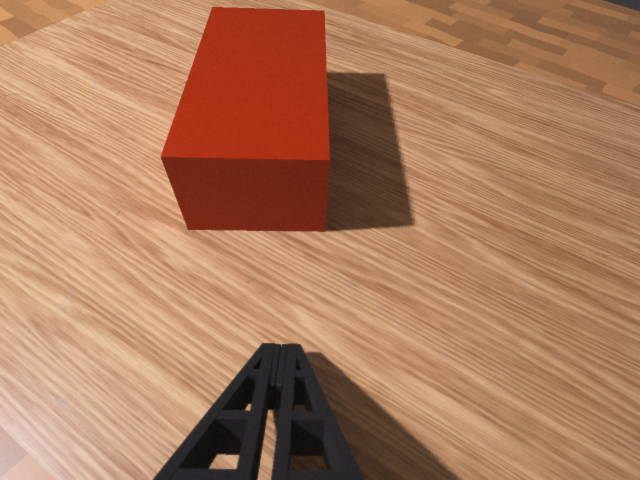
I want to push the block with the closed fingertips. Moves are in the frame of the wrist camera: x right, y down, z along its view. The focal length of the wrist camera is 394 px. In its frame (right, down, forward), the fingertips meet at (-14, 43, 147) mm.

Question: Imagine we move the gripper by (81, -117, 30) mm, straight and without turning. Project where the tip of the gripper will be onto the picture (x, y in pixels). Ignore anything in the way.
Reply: (467, 76)

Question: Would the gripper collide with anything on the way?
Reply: No.

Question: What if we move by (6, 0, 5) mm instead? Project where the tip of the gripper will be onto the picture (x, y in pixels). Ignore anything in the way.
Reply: (298, 351)
